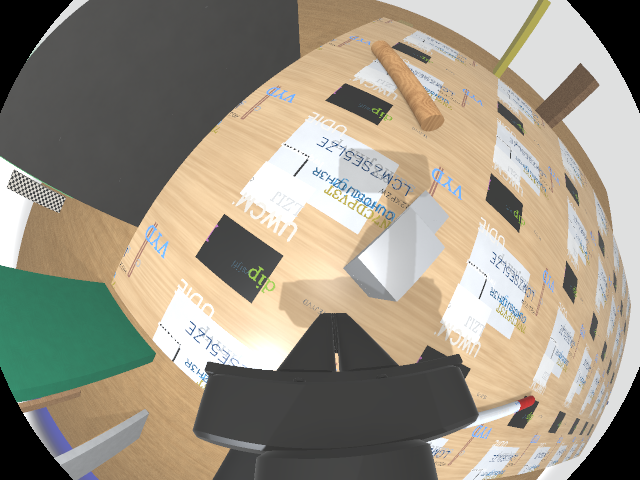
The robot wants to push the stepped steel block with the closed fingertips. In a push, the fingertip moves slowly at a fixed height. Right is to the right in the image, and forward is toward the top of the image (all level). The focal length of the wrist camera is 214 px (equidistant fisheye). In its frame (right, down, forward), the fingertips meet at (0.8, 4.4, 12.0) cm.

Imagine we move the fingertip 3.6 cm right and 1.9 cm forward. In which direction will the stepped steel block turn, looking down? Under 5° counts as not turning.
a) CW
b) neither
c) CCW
c
